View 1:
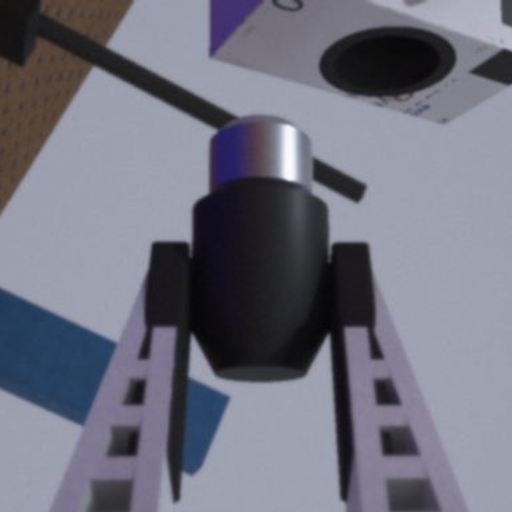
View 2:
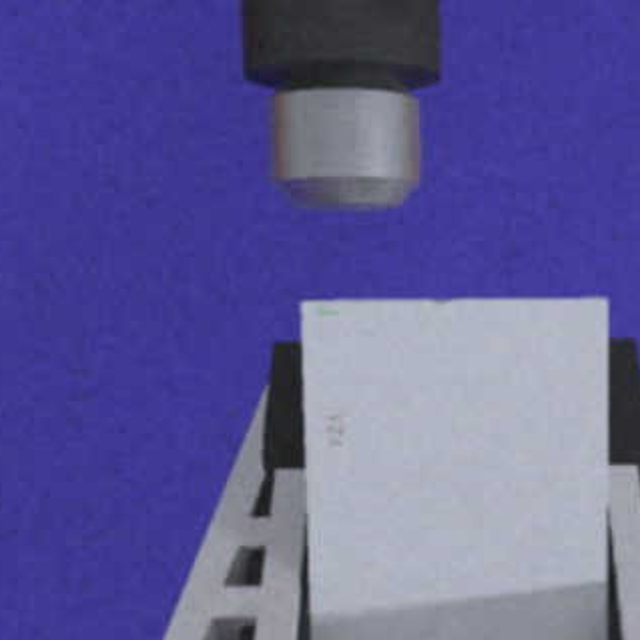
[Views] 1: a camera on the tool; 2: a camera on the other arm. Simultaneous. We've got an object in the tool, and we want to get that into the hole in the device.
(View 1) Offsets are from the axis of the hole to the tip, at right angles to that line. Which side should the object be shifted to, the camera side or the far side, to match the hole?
The camera side, 1 mm.

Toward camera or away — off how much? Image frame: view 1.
1 mm away from the camera.

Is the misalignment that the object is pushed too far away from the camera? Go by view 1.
Yes

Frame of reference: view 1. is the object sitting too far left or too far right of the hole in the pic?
too far left

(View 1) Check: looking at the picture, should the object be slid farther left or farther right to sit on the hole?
Farther right
